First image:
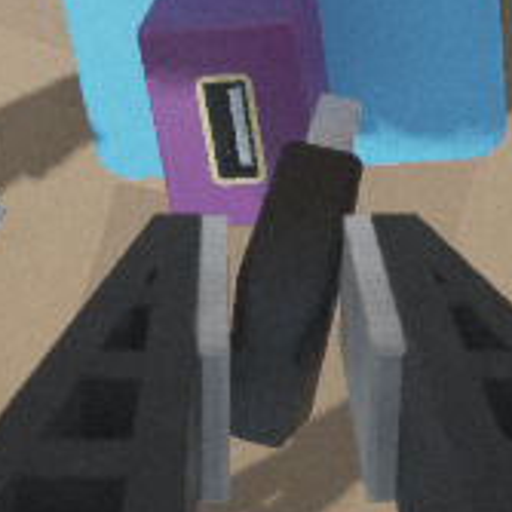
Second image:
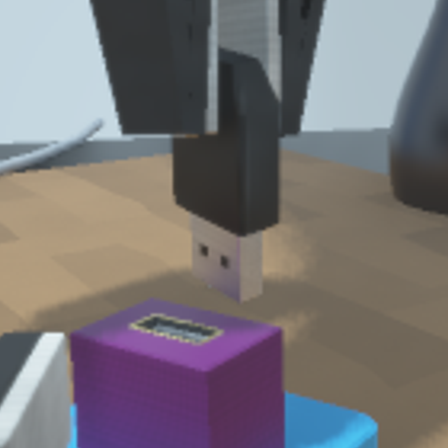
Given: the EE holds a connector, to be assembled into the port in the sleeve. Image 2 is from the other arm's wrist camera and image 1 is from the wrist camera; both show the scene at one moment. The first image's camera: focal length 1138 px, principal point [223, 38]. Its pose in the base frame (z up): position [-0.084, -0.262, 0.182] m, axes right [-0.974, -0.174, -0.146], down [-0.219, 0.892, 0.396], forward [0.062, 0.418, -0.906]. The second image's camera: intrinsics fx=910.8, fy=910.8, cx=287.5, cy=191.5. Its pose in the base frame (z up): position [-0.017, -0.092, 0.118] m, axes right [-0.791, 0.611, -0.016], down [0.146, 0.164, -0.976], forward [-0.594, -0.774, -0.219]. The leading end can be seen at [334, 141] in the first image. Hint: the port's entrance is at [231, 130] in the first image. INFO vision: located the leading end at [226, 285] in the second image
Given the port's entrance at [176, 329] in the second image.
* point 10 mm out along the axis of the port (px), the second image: [173, 262]

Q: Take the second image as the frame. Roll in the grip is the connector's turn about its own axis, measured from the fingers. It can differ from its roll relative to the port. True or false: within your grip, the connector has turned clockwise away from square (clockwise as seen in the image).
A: True

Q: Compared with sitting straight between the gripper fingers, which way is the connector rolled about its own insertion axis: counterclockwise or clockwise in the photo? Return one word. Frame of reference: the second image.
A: clockwise

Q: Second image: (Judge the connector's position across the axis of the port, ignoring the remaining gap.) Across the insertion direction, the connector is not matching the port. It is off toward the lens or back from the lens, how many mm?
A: Back from the lens, 8.8 mm.

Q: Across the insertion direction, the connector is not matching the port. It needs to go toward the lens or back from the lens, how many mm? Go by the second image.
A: Toward the lens, 8.8 mm.

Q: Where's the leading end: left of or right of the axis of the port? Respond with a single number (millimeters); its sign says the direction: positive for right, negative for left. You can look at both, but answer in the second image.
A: 7.7

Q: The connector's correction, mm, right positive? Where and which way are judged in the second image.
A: -7.7 mm
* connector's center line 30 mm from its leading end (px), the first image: [275, 345]
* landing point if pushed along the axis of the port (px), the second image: [227, 305]

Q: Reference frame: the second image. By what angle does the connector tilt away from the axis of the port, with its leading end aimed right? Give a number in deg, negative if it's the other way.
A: -1

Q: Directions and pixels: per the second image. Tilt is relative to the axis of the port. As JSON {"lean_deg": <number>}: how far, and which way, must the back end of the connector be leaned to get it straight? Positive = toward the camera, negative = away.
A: {"lean_deg": -10}
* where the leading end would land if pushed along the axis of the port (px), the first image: [336, 126]

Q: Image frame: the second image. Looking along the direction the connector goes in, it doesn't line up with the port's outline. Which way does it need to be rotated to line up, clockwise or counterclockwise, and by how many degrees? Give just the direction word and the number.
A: counterclockwise 15
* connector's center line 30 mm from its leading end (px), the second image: [223, 97]
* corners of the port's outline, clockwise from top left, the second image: [133, 326], [155, 316], [219, 331], [199, 342]
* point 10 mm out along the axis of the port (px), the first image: [218, 175]
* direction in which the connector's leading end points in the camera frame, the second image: [-0.01, 0.93, 0.38]
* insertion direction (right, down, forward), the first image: [0.15, -0.40, 0.91]

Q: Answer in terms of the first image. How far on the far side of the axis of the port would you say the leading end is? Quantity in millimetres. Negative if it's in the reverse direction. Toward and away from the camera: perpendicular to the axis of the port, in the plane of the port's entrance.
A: -3.2

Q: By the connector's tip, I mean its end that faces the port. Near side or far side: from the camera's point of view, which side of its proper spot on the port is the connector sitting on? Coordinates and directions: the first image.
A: Near side
